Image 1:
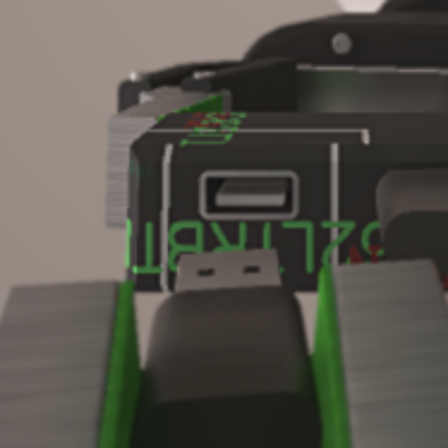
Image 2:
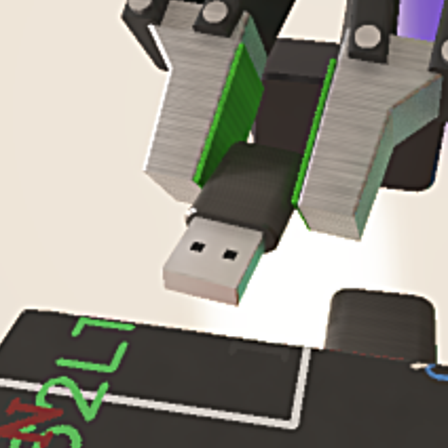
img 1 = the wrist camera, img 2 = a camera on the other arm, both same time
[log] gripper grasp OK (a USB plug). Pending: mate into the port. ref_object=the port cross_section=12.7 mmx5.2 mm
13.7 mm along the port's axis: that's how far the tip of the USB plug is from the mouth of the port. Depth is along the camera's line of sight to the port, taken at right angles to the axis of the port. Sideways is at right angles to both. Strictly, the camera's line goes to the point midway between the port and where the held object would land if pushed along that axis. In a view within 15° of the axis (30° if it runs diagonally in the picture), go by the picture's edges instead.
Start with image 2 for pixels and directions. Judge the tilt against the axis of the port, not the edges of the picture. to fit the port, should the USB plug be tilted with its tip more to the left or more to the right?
right
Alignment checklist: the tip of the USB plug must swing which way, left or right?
right
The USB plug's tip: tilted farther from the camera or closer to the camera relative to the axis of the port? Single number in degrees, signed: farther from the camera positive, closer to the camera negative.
6.3
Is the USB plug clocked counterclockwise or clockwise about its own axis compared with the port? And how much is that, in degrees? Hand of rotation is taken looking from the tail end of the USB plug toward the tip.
0.0 deg
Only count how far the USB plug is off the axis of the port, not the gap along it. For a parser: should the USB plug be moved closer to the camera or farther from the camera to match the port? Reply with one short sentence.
It should be moved farther from the camera.
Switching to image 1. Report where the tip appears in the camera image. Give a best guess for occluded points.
[228, 268]
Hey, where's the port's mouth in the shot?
[249, 194]
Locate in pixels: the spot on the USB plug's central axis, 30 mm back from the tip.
[227, 428]
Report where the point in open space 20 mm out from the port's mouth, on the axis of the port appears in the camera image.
[227, 244]
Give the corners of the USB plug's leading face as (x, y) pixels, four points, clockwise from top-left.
[179, 253], [277, 247], [277, 284], [179, 290]
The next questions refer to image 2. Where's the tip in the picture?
[199, 288]
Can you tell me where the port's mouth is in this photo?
[177, 391]
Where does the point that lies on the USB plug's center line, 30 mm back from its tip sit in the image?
[267, 166]
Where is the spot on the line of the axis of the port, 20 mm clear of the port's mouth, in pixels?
[215, 284]
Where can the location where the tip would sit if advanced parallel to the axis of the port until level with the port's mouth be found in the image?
[170, 365]
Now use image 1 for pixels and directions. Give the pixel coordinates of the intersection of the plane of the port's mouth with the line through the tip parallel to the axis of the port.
[243, 231]
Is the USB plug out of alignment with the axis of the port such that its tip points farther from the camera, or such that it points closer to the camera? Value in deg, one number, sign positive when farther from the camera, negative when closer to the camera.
-0.4
